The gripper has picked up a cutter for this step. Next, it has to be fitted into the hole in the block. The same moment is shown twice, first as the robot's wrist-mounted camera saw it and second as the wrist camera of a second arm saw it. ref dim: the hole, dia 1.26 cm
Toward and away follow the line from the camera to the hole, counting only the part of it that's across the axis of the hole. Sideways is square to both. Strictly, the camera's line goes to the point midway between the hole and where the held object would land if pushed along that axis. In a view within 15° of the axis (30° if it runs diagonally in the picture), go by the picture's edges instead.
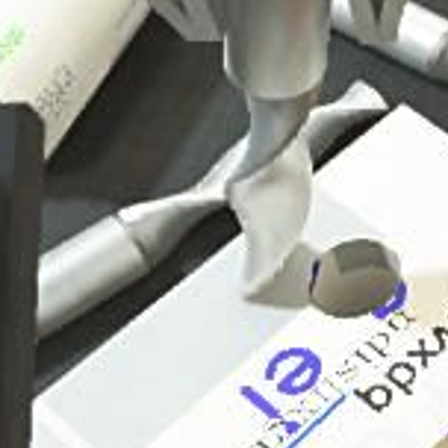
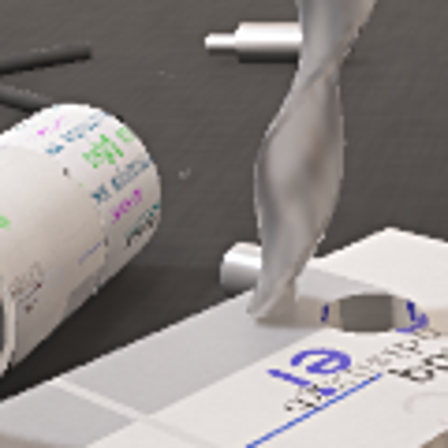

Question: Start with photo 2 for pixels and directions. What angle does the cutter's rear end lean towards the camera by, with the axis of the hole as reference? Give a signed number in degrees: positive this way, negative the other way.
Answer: 1
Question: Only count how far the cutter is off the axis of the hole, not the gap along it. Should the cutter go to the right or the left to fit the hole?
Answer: It should go to the right.
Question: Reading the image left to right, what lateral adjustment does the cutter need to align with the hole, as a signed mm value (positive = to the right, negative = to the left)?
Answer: +12.0 mm
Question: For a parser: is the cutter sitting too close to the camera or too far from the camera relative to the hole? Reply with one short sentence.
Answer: It is too far from the camera.
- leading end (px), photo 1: (262, 266)
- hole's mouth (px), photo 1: (354, 278)
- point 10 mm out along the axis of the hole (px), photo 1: (341, 237)
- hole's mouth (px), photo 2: (369, 312)
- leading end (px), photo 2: (272, 303)
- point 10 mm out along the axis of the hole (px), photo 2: (367, 236)
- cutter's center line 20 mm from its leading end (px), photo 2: (302, 152)
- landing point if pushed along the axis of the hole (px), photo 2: (273, 310)
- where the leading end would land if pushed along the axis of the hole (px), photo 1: (264, 269)
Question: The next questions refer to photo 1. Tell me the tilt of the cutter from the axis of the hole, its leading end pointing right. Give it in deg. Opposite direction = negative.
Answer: -12
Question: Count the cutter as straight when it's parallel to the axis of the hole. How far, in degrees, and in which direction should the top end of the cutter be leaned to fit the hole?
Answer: 12° to the left
